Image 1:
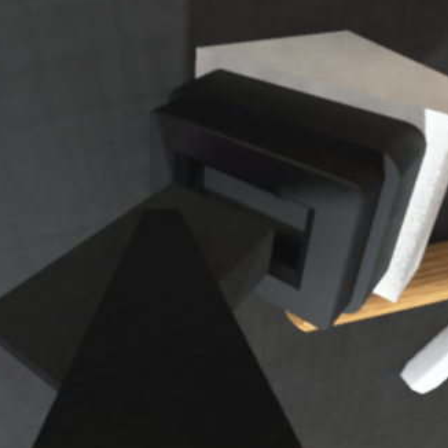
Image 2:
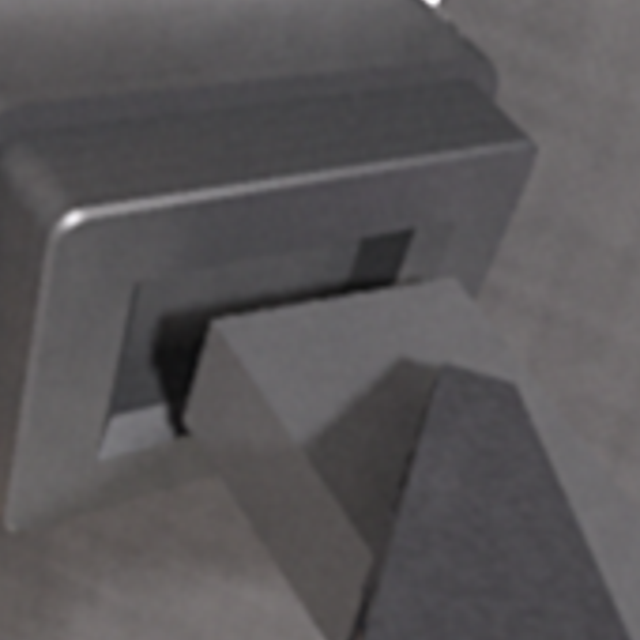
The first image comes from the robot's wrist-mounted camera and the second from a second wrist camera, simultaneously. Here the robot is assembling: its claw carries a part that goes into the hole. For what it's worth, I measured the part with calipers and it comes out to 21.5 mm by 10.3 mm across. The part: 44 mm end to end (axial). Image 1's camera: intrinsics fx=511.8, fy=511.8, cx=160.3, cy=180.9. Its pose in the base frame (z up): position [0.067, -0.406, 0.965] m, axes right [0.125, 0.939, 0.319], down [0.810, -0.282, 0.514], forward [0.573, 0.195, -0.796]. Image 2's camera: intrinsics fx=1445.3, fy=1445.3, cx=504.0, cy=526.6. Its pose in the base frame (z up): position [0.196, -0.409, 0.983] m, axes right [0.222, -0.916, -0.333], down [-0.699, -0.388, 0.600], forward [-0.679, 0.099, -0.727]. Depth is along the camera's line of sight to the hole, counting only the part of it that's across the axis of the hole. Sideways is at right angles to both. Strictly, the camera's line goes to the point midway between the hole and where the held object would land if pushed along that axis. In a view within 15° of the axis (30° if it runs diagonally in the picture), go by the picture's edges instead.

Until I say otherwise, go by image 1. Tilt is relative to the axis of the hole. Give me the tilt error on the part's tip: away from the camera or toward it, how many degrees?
Away from the camera, 3°

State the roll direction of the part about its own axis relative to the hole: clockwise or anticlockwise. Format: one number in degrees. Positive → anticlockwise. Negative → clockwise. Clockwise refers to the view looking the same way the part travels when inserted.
0

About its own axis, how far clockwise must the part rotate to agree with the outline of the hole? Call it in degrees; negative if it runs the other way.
0

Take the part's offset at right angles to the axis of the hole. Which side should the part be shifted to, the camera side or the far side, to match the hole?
The camera side, 1.8 mm.

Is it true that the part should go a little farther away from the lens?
No

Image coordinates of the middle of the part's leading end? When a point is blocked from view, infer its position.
(219, 224)

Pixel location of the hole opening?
(234, 217)

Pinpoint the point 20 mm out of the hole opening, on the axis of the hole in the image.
(162, 276)

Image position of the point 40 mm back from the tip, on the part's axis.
(51, 369)

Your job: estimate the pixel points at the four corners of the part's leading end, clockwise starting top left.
(175, 184), (273, 226), (266, 267), (174, 224)

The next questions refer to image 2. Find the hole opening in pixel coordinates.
(282, 336)

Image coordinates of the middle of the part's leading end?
(318, 341)

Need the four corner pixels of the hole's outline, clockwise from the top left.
(155, 299), (432, 242), (383, 366), (124, 436)

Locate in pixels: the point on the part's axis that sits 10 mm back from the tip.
(385, 435)

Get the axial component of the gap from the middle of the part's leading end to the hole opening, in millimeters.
2.3 mm

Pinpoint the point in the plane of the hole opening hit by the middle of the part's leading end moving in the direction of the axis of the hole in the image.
(302, 322)

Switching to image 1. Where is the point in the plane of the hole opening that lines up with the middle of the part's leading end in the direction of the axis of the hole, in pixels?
(227, 219)
